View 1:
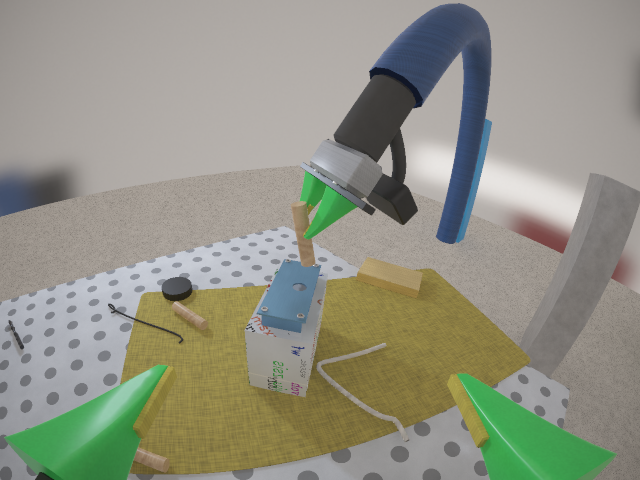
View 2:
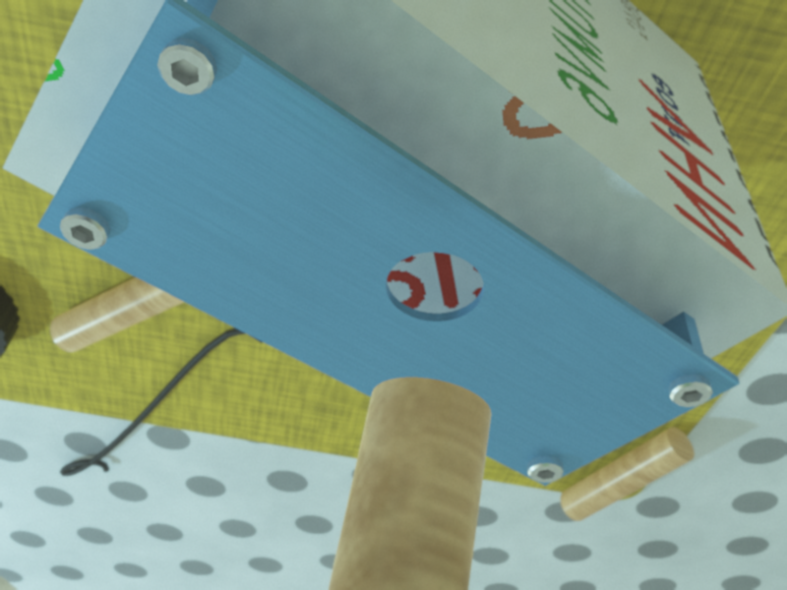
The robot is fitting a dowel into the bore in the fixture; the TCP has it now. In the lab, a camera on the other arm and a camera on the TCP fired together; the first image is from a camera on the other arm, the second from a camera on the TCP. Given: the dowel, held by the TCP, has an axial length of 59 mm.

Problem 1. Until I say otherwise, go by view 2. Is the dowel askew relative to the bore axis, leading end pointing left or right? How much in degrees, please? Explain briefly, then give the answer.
Leading end at [430, 405]
10 mm back along its center line: [416, 489]
If it were straight, that would be at [427, 482]
The difference has a component of 10.8 px left
At about 9.36 px/mm, that's 10.8 / 9.36 = 1.2 mm
Its tail end leans asin(1.2 / 10) = 7° that way, so its leading end points right
Answer: right, 7 deg
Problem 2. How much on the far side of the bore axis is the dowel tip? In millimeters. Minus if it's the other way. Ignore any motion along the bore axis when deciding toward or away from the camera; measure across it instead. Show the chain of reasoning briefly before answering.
View 2: leading end at [430, 405], bore at [434, 288]
View 1: leading end at [308, 263], bore at [299, 286]
Let g be the gap along the axis, d the offset away from view 2's camera, and s the offset to the right in view 2
s ≈ 0.3 mm
In view 2 it looks 13.5 mm out along the axis: 0.71 g + 0.7 d = 13.5
In view 1 it looks 23.2 mm out along the axis: 0.82 g - 0.28 d - 0.5 s = 23.2
Solving: g = 26.0 mm, d = -7.1 mm
Answer: -7.1
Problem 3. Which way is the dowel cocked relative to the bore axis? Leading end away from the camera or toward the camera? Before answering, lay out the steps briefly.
If it were straight, the dowel would be seen about 54° from end-on
It's seen about 66° from end-on
Its tail end leans 66 - 54 = 12° away from the camera, so its leading end points toward the camera
Answer: toward
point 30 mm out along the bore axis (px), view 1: [301, 260]
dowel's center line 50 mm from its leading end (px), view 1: [300, 213]
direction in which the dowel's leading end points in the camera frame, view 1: [0.13, 0.90, 0.42]
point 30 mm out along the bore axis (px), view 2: [425, 468]
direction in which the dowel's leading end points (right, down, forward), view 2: [0.19, -0.83, 0.53]
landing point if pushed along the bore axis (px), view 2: [438, 252]
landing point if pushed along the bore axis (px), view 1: [306, 285]
